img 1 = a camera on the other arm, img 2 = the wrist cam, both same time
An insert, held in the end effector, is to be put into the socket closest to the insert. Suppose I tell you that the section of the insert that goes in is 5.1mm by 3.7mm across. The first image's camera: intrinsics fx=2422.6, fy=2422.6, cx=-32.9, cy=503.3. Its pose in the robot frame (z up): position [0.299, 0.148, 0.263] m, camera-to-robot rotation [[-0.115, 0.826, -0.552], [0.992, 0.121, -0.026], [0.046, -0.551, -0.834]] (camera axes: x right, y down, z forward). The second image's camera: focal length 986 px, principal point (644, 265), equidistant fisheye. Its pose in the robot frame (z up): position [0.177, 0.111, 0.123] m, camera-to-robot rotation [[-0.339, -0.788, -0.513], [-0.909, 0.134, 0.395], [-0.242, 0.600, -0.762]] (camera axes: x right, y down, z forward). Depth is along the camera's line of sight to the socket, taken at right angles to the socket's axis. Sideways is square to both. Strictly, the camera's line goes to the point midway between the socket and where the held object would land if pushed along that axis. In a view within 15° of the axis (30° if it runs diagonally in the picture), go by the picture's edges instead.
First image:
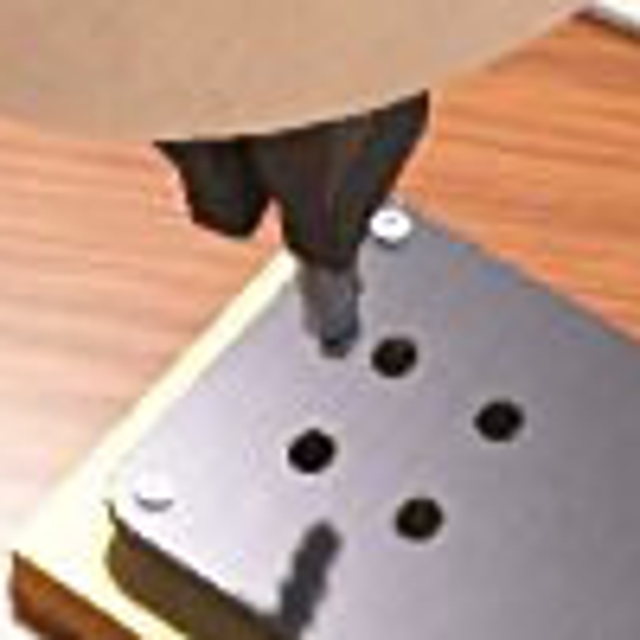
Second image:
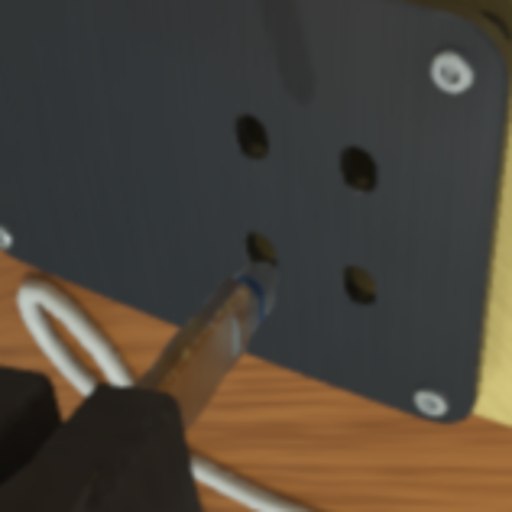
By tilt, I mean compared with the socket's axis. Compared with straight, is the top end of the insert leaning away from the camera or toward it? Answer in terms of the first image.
Toward
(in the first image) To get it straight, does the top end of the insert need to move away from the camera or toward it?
Away
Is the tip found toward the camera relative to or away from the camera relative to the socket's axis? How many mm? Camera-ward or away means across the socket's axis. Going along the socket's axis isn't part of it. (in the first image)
toward, 0.2 mm
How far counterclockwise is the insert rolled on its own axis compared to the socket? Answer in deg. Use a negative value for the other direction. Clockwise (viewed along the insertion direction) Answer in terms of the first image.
0
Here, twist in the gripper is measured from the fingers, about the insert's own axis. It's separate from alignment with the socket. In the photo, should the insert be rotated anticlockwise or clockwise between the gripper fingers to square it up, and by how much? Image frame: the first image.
It should be rotated 8° anticlockwise between the fingers.
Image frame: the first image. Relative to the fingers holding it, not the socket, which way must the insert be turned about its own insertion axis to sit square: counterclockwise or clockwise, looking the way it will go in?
Counterclockwise
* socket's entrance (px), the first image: (312, 451)
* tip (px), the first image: (341, 350)
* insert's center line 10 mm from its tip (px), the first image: (332, 299)
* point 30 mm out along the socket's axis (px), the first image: (361, 280)
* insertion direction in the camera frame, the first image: [-0.05, 0.55, 0.83]
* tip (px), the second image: (267, 274)
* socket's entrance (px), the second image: (357, 170)
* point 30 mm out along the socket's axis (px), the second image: (206, 355)
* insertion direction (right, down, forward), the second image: [0.24, -0.60, 0.76]
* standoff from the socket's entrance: 18.8 mm
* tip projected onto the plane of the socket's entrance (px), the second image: (356, 168)
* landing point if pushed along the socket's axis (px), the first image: (312, 453)
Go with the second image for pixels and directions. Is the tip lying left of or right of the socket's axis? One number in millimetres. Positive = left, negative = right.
+0.2
